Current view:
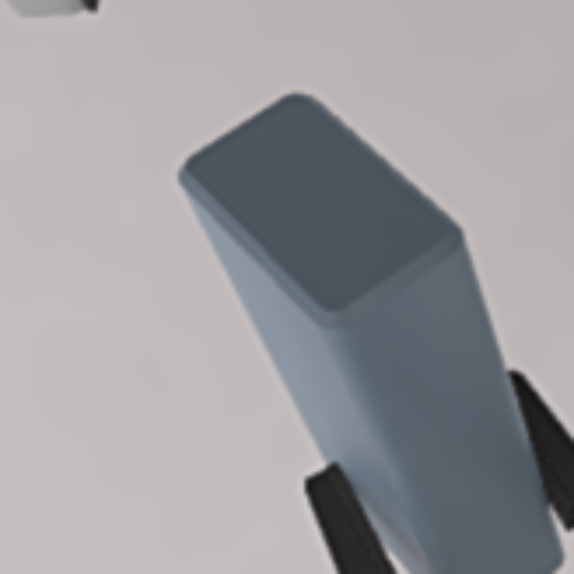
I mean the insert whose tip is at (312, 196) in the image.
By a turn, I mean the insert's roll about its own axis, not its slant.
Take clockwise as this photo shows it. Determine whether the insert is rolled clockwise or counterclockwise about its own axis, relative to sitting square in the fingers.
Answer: counterclockwise

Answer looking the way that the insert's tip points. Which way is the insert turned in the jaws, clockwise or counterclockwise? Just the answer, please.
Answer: clockwise
